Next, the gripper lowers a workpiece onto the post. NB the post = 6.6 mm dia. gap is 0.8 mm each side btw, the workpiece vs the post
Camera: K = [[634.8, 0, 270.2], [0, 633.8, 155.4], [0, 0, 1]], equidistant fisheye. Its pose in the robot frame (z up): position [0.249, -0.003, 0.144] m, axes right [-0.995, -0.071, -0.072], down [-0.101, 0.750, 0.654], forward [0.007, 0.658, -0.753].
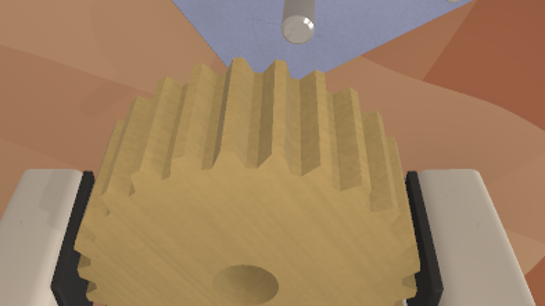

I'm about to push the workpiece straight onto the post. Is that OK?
Not yet. Tilt the workpiece's tail end 3° to the left, pivoting on its leading end. Move the workpiece 4.7 mm to the right and 1.1 mm toward the viewer. Then guide it straight on.
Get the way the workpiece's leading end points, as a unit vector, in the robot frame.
[0.04, 0.02, -1.00]
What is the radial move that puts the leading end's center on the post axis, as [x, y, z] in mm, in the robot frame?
[-4.7, -1.1, 0.0]
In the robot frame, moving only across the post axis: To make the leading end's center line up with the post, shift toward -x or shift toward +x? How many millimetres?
4.7 mm -x
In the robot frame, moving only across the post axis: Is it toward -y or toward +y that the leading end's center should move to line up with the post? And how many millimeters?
1.1 mm -y
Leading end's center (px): [252, 186]
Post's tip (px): [297, 31]
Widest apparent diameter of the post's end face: 26 px
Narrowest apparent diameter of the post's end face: 23 px
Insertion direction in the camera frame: [0.07, -0.65, 0.75]
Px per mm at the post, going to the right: 5.1
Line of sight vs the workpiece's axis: 43°
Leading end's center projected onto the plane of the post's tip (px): [273, 34]
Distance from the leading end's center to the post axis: 4.8 mm
